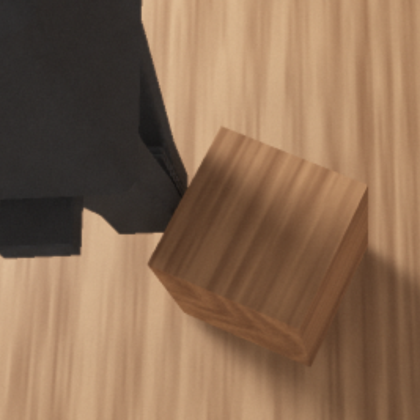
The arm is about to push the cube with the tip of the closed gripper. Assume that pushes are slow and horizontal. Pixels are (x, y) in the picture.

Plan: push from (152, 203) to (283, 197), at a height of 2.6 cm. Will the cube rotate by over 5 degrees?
Yes
